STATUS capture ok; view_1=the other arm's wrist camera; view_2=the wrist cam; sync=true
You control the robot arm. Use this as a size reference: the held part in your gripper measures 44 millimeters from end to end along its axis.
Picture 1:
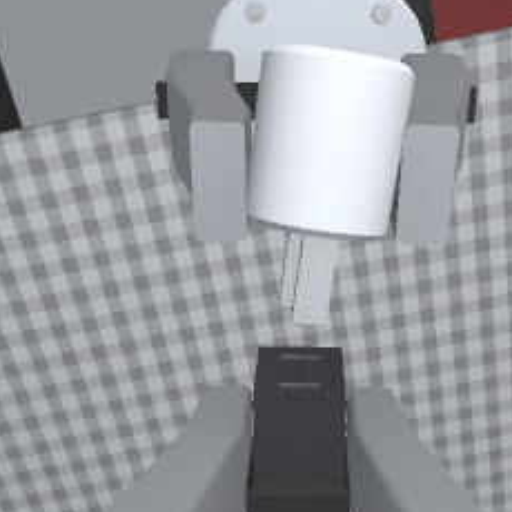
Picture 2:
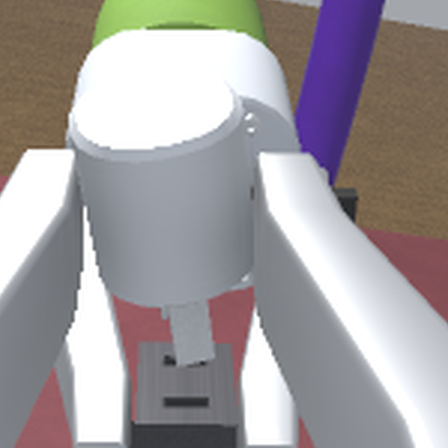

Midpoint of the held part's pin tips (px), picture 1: x=300, y=317

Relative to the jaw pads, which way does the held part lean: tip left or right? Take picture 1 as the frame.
Left
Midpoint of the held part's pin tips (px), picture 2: x=187, y=337
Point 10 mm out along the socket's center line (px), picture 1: x=300, y=323

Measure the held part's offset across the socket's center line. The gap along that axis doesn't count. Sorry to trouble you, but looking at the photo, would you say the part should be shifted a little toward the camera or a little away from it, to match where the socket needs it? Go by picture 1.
toward

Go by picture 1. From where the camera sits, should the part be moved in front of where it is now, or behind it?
in front

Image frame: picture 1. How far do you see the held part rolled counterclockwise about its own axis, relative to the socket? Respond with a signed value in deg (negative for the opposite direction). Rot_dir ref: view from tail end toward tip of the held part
11

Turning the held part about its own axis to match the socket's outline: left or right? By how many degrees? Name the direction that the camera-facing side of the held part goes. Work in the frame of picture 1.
11° left
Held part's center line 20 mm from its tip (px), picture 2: x=173, y=241
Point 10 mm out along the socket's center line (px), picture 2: x=186, y=332

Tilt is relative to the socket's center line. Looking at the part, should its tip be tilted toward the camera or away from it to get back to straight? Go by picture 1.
away

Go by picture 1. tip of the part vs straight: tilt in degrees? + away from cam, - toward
-8°
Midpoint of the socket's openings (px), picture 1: x=299, y=372

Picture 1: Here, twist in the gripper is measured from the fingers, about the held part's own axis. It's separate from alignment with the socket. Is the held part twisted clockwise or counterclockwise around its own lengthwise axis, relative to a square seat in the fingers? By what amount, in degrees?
12° counterclockwise
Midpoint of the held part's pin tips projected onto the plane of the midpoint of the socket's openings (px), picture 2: x=186, y=388
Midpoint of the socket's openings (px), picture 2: x=185, y=381
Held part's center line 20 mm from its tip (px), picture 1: x=316, y=207

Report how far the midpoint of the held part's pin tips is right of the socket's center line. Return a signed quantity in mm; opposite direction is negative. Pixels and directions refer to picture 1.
0.0

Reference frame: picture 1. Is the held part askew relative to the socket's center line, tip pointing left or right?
Left

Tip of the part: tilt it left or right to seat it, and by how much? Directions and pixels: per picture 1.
Right by 8°
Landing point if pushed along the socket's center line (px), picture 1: x=299, y=367
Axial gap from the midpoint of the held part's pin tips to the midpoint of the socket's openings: 10.4 mm
